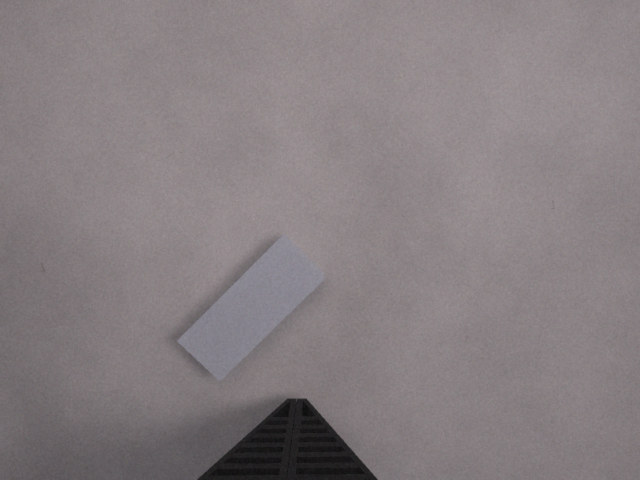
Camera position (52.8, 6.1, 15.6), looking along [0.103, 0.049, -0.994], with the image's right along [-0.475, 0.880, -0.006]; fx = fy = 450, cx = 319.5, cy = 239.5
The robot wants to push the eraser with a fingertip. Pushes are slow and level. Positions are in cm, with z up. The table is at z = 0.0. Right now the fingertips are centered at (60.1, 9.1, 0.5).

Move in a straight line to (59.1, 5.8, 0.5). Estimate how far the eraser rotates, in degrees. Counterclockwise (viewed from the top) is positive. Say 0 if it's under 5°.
-24

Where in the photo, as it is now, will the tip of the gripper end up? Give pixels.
(227, 344)
